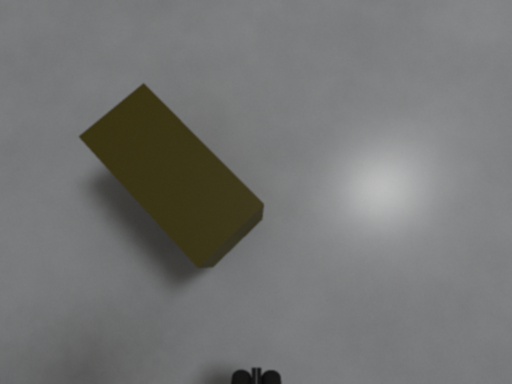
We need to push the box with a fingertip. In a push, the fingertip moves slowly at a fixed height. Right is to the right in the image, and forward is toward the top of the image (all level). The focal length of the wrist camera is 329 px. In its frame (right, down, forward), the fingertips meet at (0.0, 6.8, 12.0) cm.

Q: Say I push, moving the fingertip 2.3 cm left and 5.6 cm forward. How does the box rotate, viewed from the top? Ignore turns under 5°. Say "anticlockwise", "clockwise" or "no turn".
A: no turn

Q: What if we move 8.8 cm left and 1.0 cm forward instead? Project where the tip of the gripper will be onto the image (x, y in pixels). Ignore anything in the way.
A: (17, 349)
